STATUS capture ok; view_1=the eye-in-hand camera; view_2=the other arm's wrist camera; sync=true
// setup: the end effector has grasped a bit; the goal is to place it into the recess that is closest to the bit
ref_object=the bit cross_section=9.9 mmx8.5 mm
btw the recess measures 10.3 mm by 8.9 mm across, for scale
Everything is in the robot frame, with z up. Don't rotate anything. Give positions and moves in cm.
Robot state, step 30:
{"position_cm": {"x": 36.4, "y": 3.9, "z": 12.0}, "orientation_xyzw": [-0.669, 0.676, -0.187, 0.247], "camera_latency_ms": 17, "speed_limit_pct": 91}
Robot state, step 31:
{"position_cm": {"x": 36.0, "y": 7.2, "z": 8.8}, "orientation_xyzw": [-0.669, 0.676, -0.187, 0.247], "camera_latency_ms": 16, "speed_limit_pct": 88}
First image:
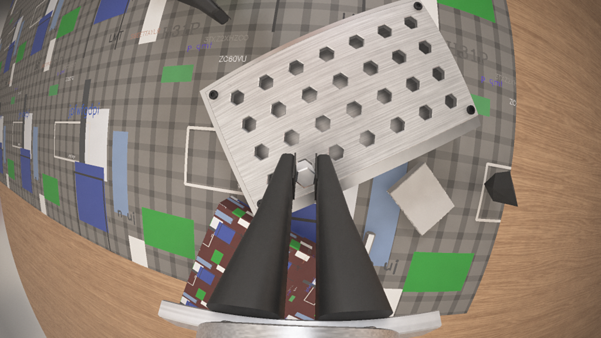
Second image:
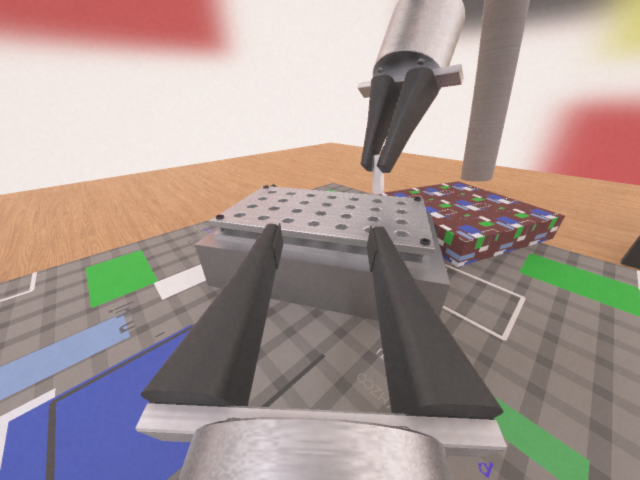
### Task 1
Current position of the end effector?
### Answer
{"x": 36.0, "y": 7.2, "z": 8.8}

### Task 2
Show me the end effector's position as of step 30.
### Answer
{"x": 36.4, "y": 3.9, "z": 12.0}

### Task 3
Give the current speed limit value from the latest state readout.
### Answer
88%

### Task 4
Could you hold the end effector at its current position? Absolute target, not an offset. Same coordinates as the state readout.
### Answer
{"x": 36.0, "y": 7.2, "z": 8.8}
